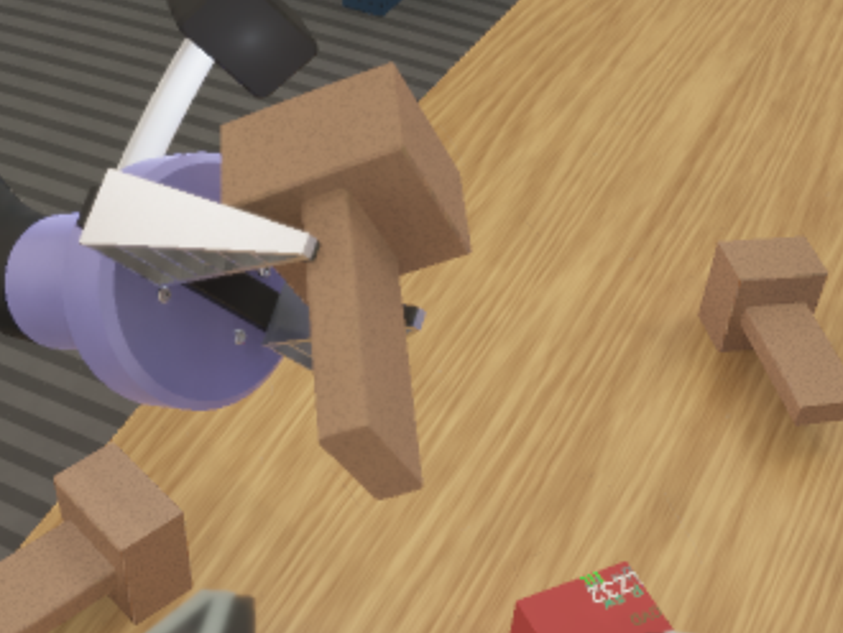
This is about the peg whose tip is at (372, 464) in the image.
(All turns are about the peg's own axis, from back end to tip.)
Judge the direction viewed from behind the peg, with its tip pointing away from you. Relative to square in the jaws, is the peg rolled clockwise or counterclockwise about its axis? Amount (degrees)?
counterclockwise, 16.3°

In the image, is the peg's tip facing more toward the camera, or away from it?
toward
